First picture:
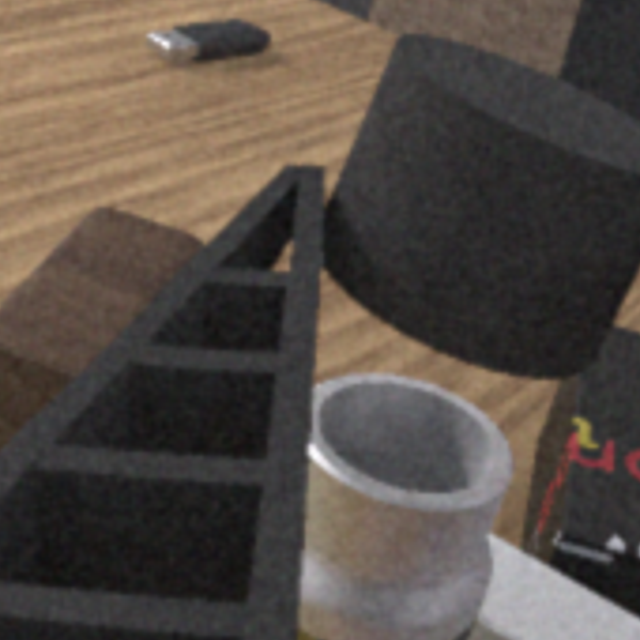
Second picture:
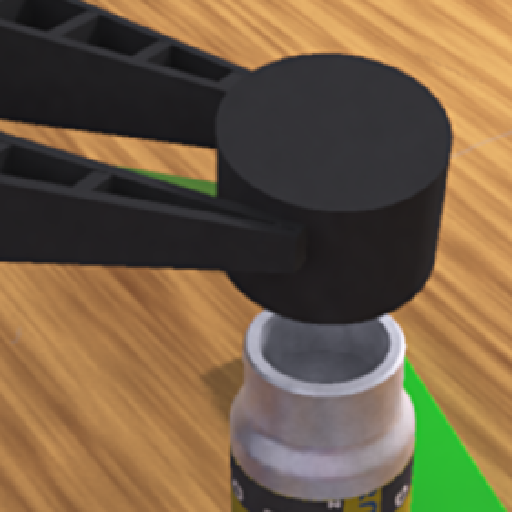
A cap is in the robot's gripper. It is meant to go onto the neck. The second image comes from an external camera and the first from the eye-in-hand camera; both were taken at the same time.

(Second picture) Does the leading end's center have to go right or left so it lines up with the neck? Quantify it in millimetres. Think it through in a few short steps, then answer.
Leading end at (327, 244), neck at (324, 340)
Gap along the axis ≈ 16.2 mm
Pushed straight on, it lands at (324, 341)
Its miss has a component of 0.4 px right
Scale that way ≈ 7.37 px/mm
Offset = 0.4 / 7.37 = 0.1 mm
=> 0.1 mm left
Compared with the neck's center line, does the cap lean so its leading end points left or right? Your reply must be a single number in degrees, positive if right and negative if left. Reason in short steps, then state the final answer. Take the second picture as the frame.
Leading end at (327, 244)
10 mm back along its center line: (331, 188)
If it were straight, that would be at (328, 180)
The difference has a component of 2.7 px right
At about 8.02 px/mm, that's 2.7 / 8.02 = 0.3 mm
Its top leans asin(0.3 / 10) = 2° that way, so its leading end points left
=> -2
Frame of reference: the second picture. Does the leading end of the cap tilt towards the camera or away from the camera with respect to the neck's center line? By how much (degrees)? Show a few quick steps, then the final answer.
If it were straight, the cap would be seen about 54° from end-on
It's seen about 44° from end-on
Its top leans 54 - 44 = 10° towards the camera, so its leading end points away from the camera
=> 10° away
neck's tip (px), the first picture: (407, 435)
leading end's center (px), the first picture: (454, 295)
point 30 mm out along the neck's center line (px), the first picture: (495, 162)
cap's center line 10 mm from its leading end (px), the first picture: (498, 201)
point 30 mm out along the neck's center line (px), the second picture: (328, 153)
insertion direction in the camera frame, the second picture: [-0.07, 0.77, 0.63]
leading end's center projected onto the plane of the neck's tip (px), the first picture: (408, 434)
